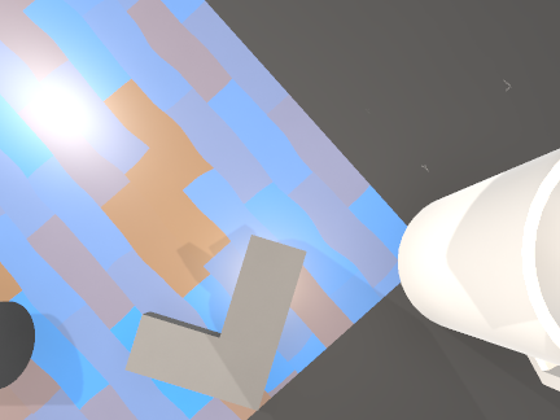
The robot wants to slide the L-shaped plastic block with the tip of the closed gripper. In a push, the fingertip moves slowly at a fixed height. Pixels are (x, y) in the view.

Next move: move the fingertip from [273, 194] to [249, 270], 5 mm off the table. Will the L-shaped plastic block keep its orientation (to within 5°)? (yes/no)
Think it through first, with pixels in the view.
In the view, it goes mostly down.
The center of mass is at [229, 330].
The push's line passes through the center of mass.
Pushing down, through the center of mass, slides it with almost no turn.
Answer: yes
